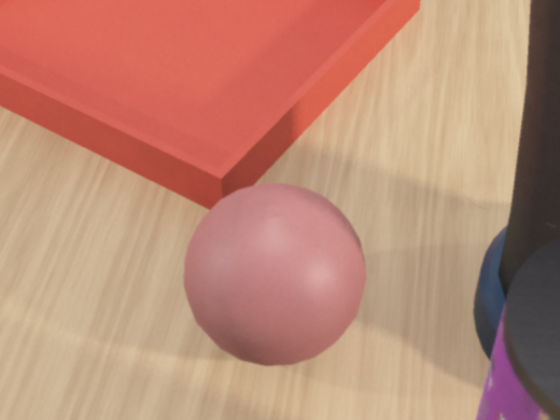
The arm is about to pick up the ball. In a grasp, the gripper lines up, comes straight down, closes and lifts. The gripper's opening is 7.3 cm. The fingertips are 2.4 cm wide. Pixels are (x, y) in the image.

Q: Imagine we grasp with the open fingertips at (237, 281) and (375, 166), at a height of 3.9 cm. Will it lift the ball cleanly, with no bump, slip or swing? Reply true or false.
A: false
